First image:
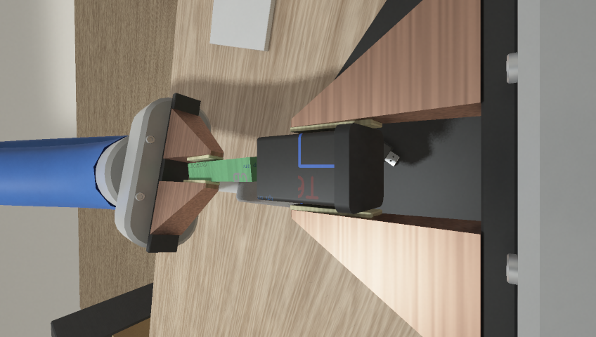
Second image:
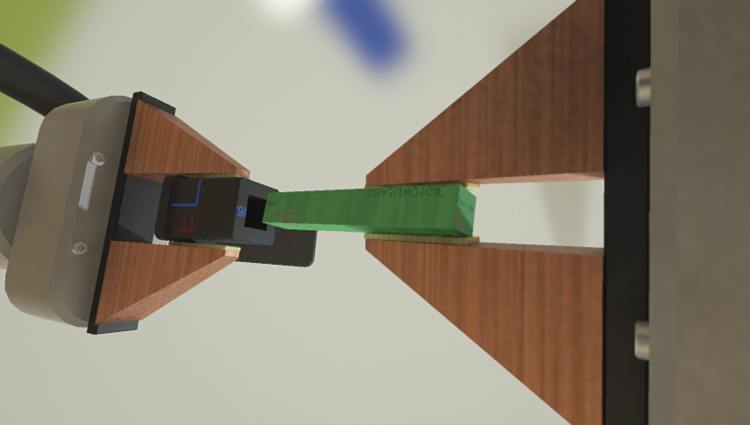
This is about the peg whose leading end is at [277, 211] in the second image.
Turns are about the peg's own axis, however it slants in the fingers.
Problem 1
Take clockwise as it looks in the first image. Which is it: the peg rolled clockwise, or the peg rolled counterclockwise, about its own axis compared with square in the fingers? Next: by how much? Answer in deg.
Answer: Counterclockwise, 14°

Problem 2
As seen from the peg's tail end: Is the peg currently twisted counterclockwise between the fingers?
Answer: No

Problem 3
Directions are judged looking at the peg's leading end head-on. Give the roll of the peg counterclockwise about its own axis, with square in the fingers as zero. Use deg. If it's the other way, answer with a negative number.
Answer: +14
